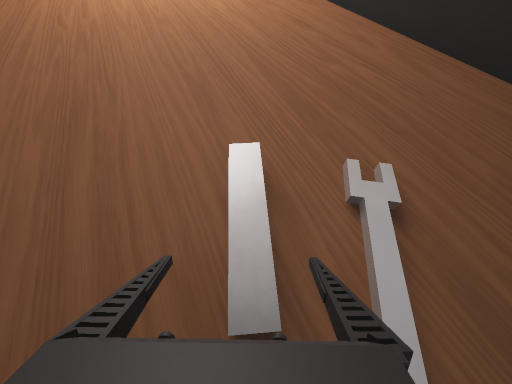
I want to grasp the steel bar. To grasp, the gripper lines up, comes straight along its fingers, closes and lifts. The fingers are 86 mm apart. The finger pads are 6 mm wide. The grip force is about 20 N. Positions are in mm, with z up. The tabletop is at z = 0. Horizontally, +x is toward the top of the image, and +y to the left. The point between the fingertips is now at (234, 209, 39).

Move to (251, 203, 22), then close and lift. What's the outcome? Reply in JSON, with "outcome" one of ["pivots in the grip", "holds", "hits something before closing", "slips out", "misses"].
{"outcome": "pivots in the grip"}
